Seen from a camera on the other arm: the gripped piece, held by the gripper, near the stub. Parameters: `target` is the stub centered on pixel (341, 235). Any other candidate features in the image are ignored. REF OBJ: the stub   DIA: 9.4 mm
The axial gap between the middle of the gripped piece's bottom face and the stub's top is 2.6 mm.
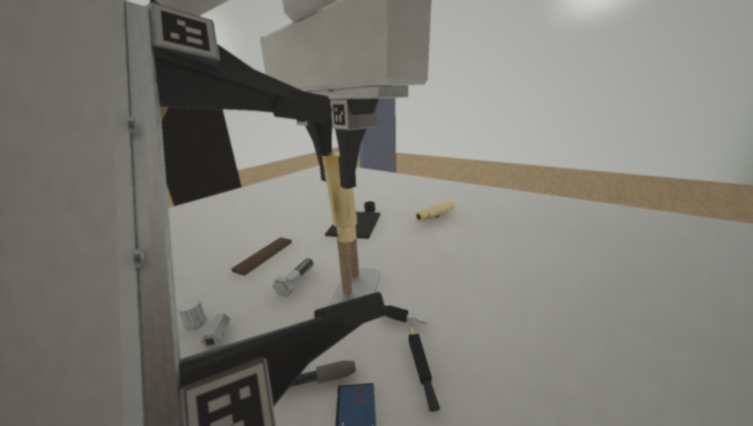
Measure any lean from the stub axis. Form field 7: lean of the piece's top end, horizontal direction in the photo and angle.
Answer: Left, 3°
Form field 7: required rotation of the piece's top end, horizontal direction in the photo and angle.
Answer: Right, 3°
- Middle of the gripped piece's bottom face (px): (347, 238)
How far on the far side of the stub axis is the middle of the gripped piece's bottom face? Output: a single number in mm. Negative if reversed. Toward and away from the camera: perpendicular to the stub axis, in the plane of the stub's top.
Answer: -11.5
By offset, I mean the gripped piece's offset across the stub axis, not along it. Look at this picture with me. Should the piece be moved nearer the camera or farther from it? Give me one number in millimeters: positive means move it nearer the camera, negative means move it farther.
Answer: -11.5 mm
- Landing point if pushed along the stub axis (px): (347, 241)
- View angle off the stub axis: 63°
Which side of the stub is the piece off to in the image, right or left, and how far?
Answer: Right, 4.7 mm
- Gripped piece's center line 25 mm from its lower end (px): (343, 211)
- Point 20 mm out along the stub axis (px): (339, 214)
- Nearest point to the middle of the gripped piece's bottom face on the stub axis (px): (341, 232)
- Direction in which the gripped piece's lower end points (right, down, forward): [0.09, 0.91, 0.42]
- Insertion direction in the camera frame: [0.05, 0.92, 0.39]
